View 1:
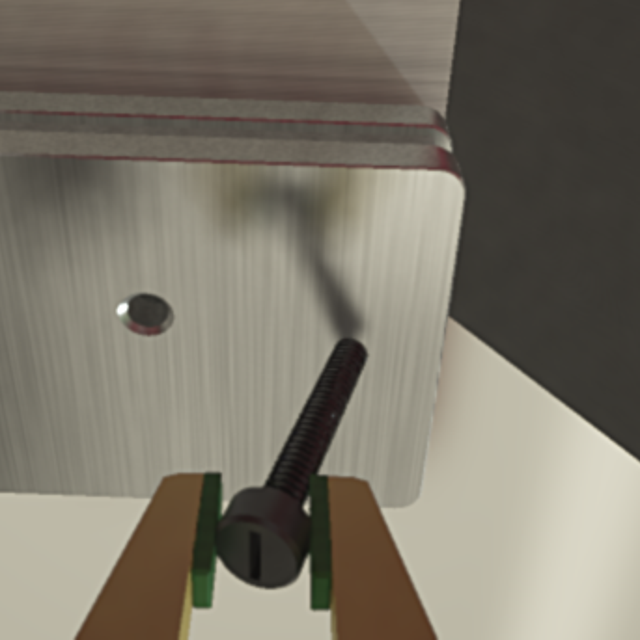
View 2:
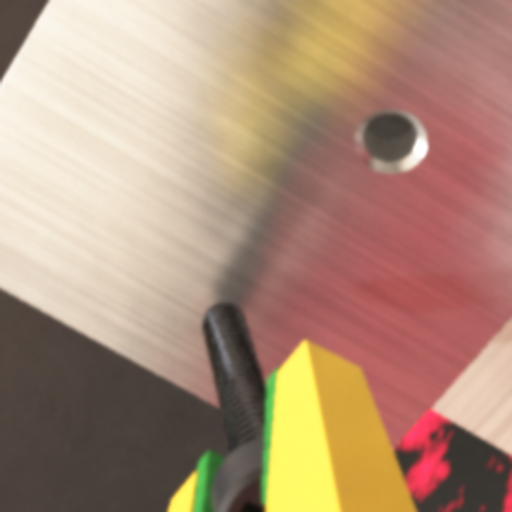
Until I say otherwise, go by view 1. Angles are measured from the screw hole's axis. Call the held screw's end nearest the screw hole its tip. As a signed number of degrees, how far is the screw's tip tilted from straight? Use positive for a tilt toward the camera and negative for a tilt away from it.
-4°
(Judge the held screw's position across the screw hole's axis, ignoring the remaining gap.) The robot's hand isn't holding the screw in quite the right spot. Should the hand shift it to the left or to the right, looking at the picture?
It should shift it to the left.
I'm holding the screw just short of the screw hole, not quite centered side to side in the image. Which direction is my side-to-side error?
Rightward.
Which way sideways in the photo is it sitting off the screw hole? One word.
right
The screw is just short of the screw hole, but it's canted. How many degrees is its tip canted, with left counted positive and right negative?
-17°
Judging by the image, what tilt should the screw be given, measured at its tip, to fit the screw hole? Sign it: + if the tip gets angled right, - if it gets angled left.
-17°
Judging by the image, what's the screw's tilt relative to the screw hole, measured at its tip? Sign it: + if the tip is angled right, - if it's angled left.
17°
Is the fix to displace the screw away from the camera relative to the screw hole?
No
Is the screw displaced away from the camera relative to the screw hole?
Yes
